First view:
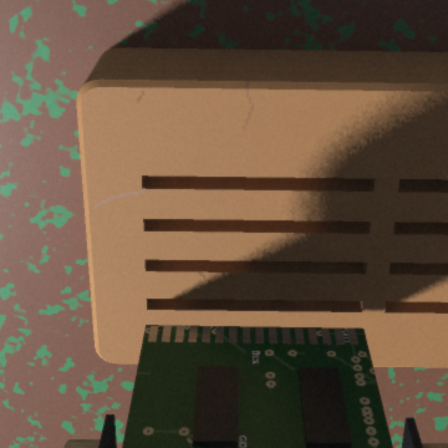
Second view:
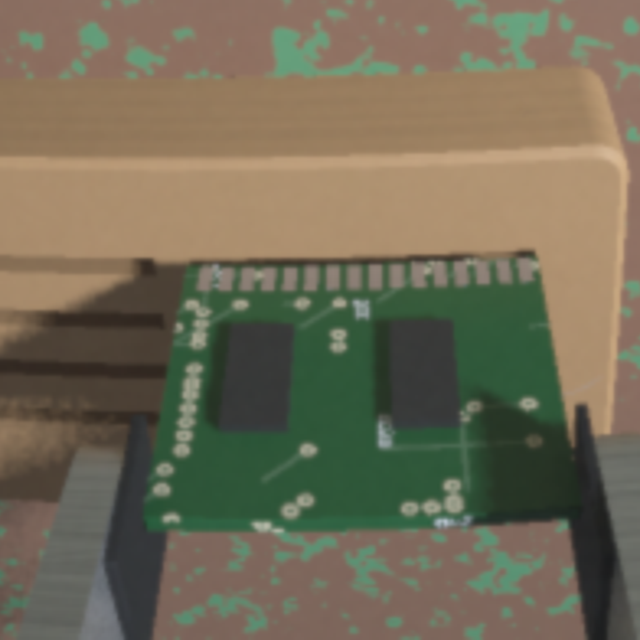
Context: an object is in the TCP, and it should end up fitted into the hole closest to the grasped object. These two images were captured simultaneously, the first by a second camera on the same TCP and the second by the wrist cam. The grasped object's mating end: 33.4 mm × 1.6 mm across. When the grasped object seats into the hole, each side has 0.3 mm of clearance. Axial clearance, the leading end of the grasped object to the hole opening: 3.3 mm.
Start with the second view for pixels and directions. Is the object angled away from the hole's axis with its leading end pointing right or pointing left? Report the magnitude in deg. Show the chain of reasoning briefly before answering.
Leading end at (362, 269)
30 mm back along its center line: (362, 498)
If it were straight, that would be at (360, 499)
The difference has a component of 2.0 px right
At about 12.97 px/mm, that's 2.0 / 12.97 = 0.2 mm
Its rear end leans asin(0.2 / 30) = 0° that way
Answer: 0°
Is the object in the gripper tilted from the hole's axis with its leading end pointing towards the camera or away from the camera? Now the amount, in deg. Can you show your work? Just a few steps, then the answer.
If it were straight, the object would be seen about 38° from end-on
It's seen about 38° from end-on
Its rear end leans 38 - 38 = 0°
Answer: 0°
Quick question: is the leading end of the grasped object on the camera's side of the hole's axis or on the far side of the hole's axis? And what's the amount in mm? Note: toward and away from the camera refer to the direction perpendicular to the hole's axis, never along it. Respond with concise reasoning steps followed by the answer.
The second view: leading end at (362, 269), hole at (362, 265)
The first view: leading end at (254, 329), hole at (254, 305)
Let g be the gap along the axis, d the offset away from the second view's camera, and s the offset to the right in the second view
s ≈ -0.1 mm
In the second view it looks 0.4 mm out along the axis: 0.62 g + 0.79 d = 0.4
In the first view it looks 3.6 mm out along the axis: 0.6 g - 0.79 d - 0.09 s = 3.6
Solving: g = 3.3 mm, d = -2.1 mm
Answer: 2.1 mm to the camera's side
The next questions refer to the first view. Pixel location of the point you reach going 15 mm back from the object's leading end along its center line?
(256, 403)
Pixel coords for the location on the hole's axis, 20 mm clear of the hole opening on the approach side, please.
(258, 401)
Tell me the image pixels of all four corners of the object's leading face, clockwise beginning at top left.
(145, 324), (363, 327), (362, 335), (146, 332)
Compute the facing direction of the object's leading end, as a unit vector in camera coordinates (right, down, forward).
[0.01, -0.37, 0.93]
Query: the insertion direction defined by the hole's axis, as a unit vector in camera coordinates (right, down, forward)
[0.00, -0.37, 0.93]
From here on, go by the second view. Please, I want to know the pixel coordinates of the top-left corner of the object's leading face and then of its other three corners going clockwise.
(186, 265), (537, 255), (537, 268), (188, 278)
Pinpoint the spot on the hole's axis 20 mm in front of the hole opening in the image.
(361, 404)
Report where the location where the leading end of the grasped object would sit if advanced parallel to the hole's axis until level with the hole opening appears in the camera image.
(362, 248)
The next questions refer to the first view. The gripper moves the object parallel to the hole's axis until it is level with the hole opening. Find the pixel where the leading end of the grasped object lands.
(254, 316)
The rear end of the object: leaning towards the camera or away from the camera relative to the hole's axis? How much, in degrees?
0°
